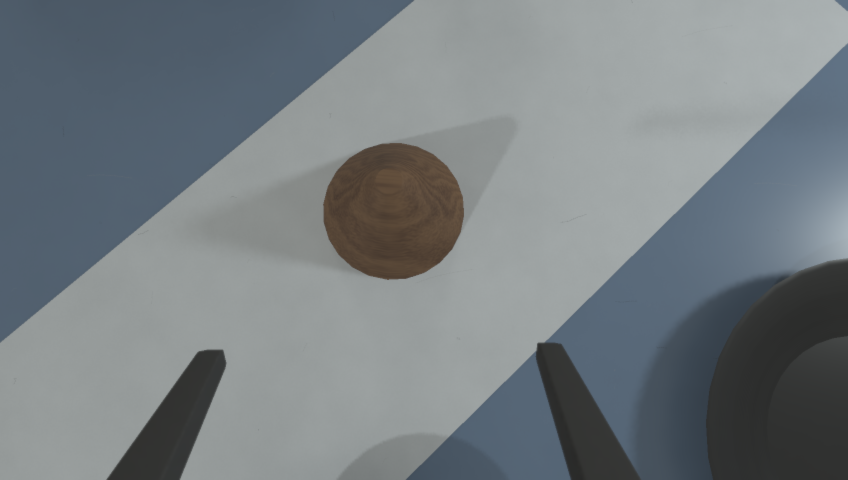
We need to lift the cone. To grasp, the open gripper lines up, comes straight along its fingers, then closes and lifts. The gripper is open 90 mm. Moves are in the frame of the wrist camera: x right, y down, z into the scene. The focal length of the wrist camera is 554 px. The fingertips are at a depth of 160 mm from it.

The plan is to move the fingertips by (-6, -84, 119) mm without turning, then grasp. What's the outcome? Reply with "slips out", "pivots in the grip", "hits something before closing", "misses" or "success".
misses
